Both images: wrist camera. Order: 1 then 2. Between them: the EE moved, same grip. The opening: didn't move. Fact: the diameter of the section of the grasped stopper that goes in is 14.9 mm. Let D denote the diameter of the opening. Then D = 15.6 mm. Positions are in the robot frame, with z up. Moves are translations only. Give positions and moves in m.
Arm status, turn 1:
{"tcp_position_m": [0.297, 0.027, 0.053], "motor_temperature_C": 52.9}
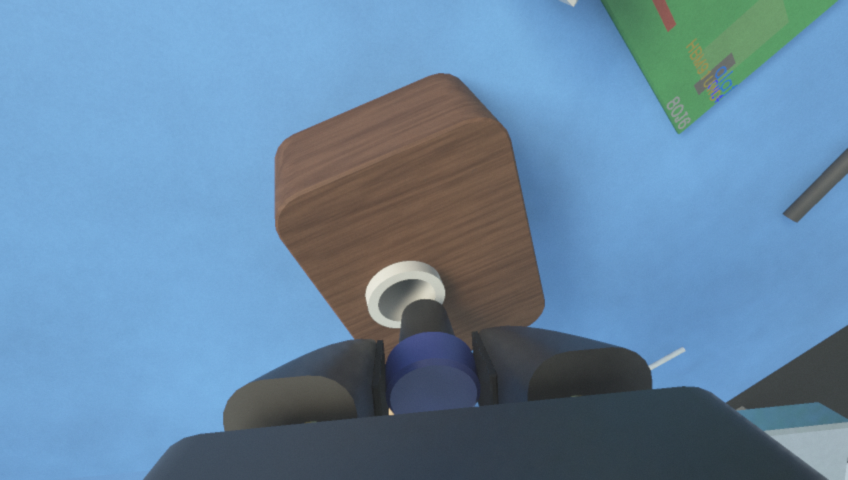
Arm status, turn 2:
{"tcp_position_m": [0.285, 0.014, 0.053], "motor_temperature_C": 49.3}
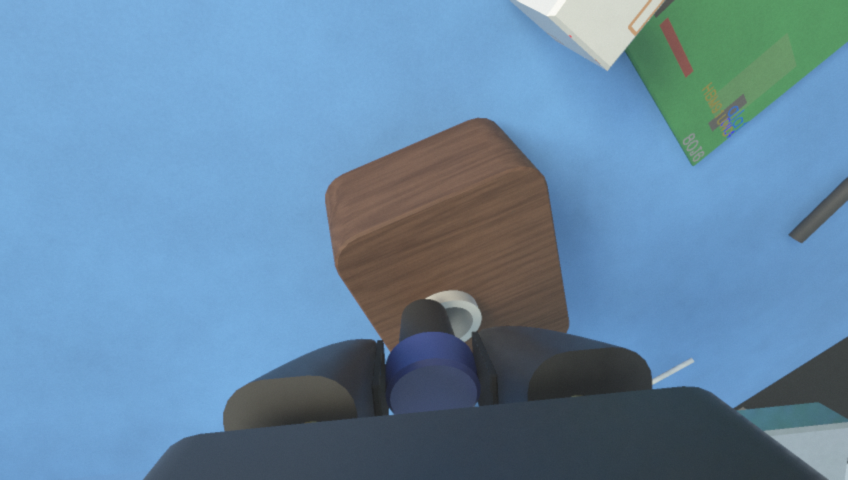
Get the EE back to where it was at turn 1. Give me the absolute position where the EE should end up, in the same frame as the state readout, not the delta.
[0.297, 0.027, 0.053]

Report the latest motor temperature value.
49.3 C
